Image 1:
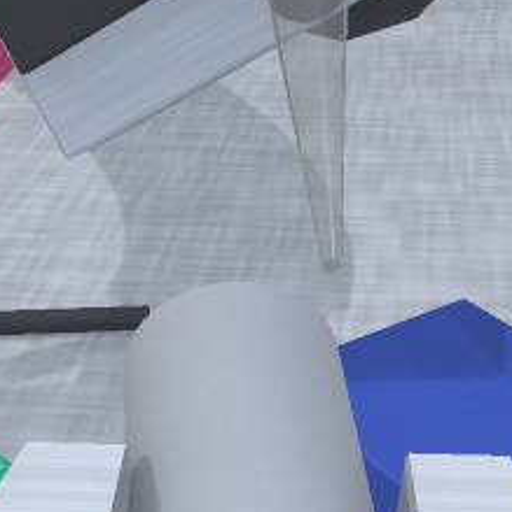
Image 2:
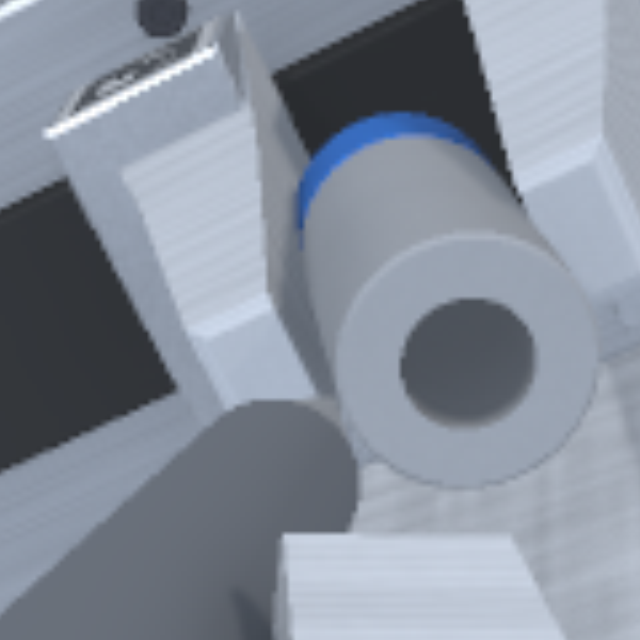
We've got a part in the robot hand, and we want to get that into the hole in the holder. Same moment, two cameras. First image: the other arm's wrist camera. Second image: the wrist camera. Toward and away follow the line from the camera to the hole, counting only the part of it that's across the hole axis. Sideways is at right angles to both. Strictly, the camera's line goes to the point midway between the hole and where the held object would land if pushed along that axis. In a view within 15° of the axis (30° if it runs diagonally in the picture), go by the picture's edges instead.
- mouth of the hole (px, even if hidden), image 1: (231, 366)
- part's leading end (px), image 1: (332, 265)
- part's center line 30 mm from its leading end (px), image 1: (310, 34)
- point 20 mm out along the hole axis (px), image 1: (214, 230)
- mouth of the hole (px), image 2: (468, 364)
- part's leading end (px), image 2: (326, 410)
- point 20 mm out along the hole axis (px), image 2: (510, 450)
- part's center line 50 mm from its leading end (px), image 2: (246, 522)
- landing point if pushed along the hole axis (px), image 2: (317, 377)
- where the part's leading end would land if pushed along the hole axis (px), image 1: (346, 324)
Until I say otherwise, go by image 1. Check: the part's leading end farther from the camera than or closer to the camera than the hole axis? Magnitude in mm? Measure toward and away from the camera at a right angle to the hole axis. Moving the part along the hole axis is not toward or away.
closer, 2.2 mm
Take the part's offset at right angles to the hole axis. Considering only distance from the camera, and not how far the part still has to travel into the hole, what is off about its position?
It is too close to the camera
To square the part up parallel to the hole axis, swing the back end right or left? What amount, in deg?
left, 5°
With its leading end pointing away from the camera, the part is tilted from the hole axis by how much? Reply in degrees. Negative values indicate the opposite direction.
12
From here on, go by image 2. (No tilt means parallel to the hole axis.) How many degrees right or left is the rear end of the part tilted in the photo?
4° left.
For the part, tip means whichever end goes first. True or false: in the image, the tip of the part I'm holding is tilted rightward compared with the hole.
True
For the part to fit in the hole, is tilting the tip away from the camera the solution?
No
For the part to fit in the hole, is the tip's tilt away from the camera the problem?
Yes
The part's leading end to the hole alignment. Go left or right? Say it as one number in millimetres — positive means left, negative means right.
-9.8
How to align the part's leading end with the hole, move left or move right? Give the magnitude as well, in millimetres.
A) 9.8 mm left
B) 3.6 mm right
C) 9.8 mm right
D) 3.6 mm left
C
